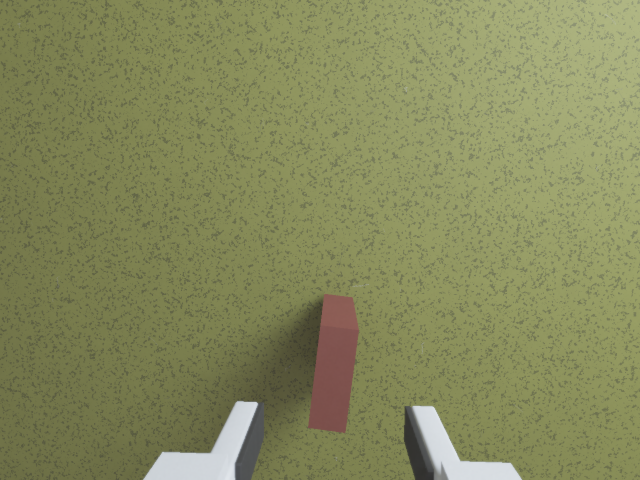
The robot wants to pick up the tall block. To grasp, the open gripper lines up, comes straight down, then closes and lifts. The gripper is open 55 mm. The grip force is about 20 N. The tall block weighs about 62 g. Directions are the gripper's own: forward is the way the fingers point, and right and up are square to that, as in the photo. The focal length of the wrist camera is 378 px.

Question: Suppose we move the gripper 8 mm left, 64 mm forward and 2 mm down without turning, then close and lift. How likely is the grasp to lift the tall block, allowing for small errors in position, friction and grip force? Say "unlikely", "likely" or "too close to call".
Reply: likely

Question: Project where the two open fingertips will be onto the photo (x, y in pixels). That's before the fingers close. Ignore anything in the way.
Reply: (272, 358) and (369, 360)
